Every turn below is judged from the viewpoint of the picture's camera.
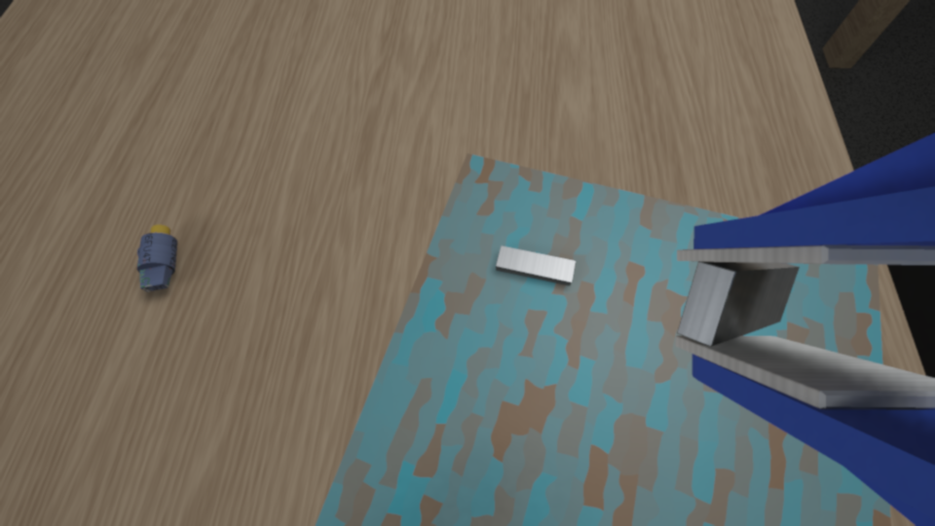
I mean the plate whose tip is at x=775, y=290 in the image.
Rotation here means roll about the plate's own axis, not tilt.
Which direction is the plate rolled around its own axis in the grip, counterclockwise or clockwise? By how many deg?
15° clockwise
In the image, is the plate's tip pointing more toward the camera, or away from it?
away
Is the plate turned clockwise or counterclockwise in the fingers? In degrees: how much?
15° clockwise
